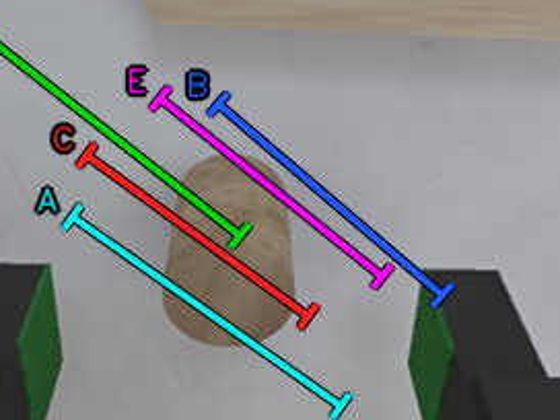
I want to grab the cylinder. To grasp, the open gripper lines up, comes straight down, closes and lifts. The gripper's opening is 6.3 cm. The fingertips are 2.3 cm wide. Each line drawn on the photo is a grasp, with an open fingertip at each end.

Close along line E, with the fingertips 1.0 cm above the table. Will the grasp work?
Yes.
